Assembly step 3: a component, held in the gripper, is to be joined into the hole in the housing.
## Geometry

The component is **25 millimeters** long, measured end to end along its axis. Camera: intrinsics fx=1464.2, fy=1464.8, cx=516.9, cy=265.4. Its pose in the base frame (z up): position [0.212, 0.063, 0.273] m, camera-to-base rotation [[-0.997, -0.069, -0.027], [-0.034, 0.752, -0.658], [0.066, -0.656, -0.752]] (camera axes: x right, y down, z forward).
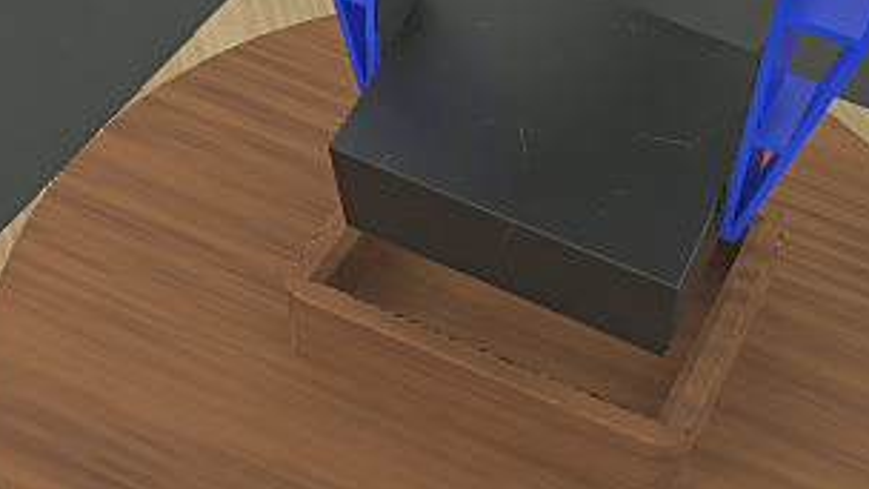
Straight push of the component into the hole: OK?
Not yet. Tilt the component's back end 3° to the right and 14° further from the camera, pivoting on its lower end. Then push it straight in.
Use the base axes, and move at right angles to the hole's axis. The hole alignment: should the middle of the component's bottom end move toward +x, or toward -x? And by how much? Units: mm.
+x, 0.7 mm
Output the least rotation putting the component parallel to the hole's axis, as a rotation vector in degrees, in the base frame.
[14, -4, 0]
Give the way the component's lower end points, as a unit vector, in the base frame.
[-0.06, -0.25, -0.97]
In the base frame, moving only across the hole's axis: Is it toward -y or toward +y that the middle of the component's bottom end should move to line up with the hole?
-y
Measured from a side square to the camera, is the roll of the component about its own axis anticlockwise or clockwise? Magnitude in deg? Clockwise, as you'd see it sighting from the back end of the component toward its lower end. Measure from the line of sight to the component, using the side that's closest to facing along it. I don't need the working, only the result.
clockwise, 23°
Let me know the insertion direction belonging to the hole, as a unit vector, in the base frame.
[0.00, 0.00, -1.00]
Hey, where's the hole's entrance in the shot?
(544, 247)
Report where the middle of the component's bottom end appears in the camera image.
(556, 186)
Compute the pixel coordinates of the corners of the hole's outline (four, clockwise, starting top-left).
(448, 108), (753, 220), (658, 413), (323, 276)
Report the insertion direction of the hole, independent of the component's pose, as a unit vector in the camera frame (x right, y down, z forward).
[-0.07, 0.66, 0.75]
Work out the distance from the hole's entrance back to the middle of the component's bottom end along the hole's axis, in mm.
17.0 mm
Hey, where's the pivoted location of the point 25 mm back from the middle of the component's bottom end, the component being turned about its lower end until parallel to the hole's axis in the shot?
(570, 74)
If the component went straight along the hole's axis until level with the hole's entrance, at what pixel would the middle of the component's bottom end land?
(548, 252)
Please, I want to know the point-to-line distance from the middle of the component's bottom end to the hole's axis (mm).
1.3 mm
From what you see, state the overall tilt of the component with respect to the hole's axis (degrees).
15°
